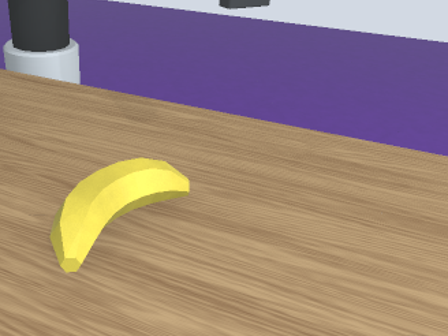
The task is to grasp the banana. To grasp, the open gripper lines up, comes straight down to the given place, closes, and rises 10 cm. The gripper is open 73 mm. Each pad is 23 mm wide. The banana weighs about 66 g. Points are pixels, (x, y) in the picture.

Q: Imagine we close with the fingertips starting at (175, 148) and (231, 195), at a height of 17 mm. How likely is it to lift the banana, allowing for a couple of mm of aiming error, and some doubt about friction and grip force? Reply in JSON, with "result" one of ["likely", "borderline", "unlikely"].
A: {"result": "unlikely"}
